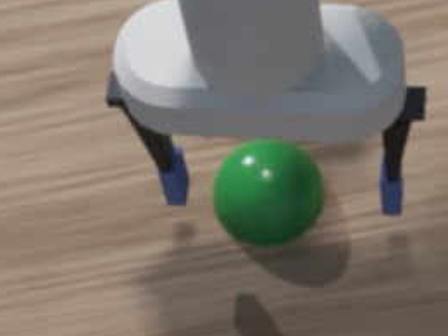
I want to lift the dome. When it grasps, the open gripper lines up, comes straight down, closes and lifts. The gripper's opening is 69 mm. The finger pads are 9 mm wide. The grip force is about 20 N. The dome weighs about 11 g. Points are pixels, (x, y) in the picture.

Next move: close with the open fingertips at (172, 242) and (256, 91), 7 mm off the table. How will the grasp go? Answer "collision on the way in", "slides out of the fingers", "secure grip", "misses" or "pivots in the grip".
slides out of the fingers
